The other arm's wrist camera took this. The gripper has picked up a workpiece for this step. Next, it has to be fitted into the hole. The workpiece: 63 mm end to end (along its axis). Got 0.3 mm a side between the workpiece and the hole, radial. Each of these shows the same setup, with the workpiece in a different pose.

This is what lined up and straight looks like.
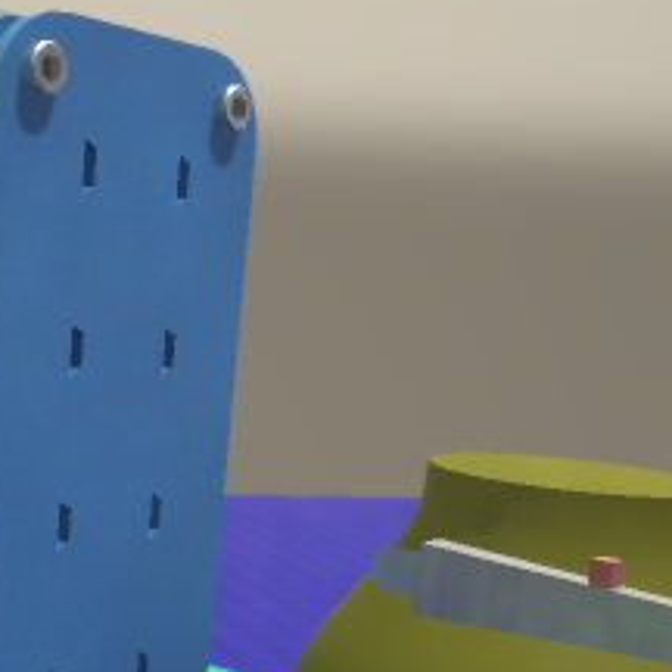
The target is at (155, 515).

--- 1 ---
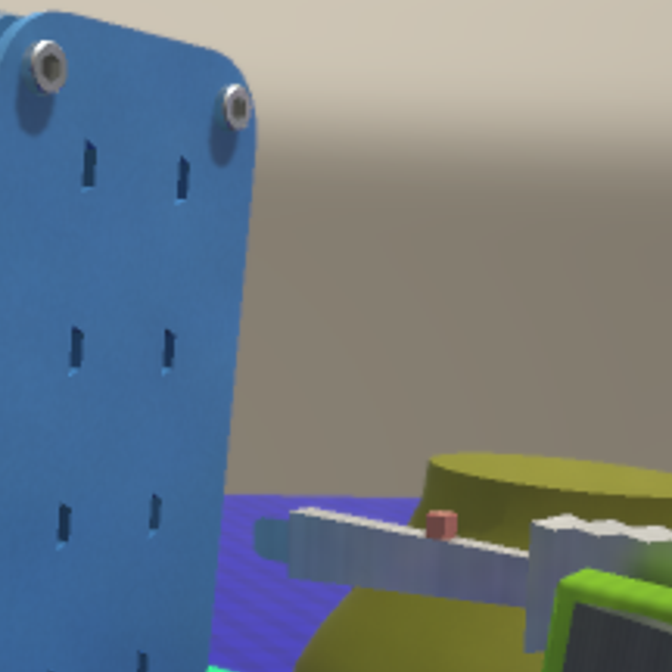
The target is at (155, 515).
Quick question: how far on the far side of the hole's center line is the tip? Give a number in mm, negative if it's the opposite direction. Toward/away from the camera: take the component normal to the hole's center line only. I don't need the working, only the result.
+1
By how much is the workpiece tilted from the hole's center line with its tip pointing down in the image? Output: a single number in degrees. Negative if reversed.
+3
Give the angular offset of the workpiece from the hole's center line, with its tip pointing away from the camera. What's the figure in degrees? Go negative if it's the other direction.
+5
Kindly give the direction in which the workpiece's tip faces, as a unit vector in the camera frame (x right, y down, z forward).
[-0.65, -0.13, 0.75]
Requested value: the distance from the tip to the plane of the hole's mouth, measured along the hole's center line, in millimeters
13 mm

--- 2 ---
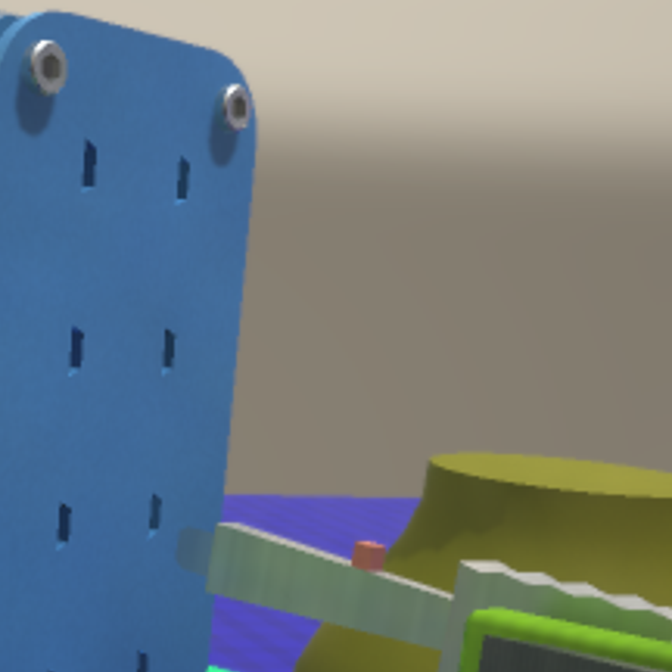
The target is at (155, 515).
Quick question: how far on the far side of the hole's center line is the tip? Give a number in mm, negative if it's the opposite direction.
-8
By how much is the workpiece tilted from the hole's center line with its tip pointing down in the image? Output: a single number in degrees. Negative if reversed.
-2
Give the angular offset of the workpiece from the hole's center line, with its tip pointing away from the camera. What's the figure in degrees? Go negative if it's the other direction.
+3
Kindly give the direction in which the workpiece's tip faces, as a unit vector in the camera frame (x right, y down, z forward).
[-0.66, -0.21, 0.72]
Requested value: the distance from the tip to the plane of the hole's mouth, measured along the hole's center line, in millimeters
10 mm

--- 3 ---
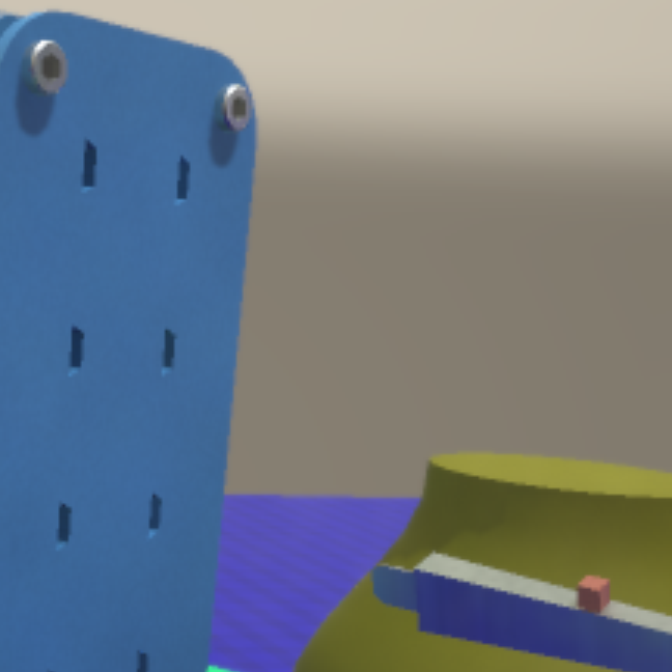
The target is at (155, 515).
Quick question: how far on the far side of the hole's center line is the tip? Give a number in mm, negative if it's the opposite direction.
+3
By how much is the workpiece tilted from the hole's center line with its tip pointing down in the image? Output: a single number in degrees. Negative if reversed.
0
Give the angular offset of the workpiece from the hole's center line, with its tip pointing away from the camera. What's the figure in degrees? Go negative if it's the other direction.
0
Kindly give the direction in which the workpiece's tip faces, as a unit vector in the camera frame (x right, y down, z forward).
[-0.71, -0.18, 0.68]
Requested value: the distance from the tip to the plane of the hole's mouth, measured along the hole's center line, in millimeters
26 mm

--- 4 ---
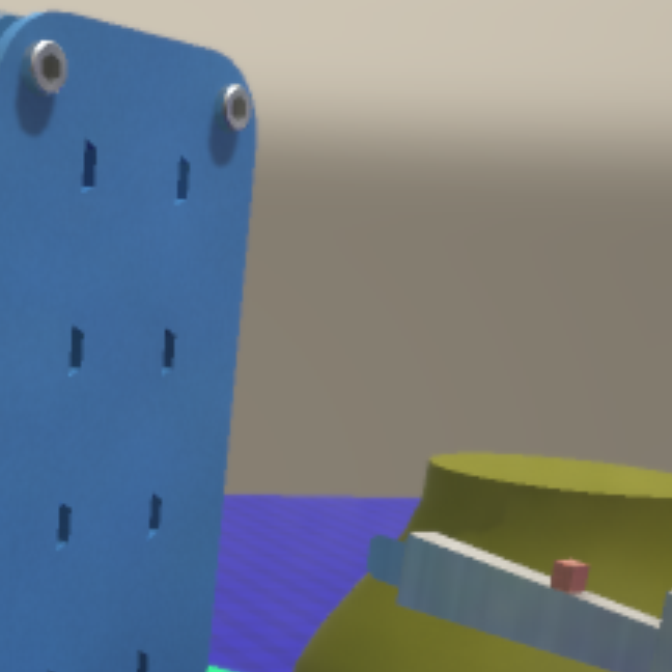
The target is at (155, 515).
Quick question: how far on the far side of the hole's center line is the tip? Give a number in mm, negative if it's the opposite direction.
0
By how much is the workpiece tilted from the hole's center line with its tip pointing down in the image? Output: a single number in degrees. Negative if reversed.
-5
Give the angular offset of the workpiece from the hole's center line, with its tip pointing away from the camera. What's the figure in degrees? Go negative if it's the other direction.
+12
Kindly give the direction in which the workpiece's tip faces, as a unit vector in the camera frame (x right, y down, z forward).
[-0.53, -0.24, 0.81]
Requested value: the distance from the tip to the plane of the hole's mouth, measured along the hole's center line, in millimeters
27 mm
